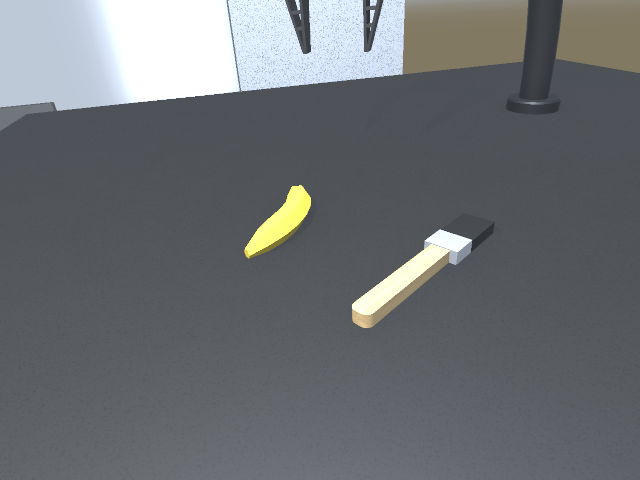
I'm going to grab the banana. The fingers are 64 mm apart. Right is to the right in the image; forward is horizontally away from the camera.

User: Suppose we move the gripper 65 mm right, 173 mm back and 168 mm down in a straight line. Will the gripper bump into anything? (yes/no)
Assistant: yes
